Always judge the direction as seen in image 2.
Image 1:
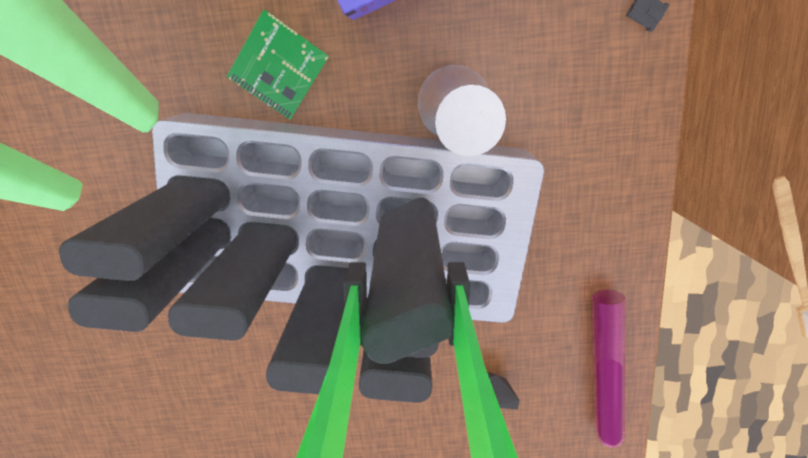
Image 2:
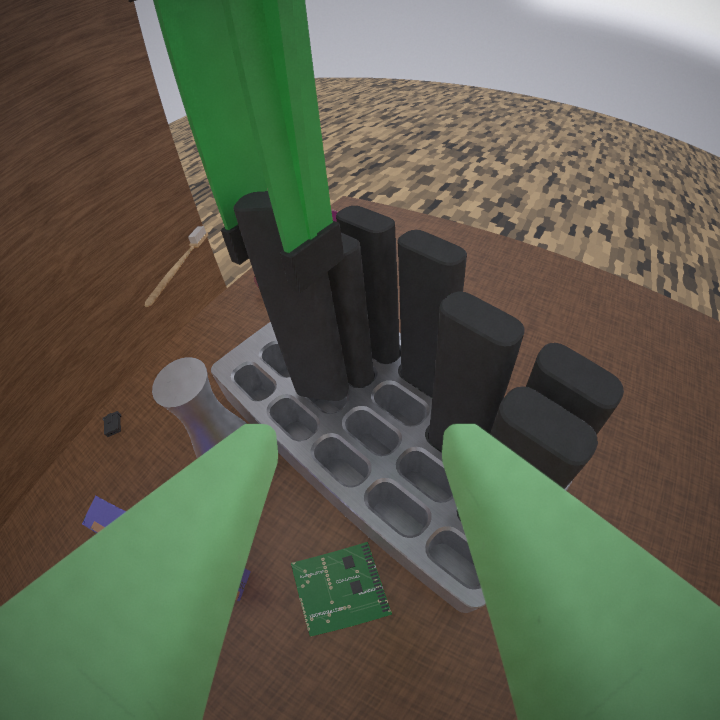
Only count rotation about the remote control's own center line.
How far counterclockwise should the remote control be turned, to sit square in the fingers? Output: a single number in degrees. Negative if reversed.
-26
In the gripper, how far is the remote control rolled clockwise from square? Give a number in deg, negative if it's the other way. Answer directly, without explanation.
-26
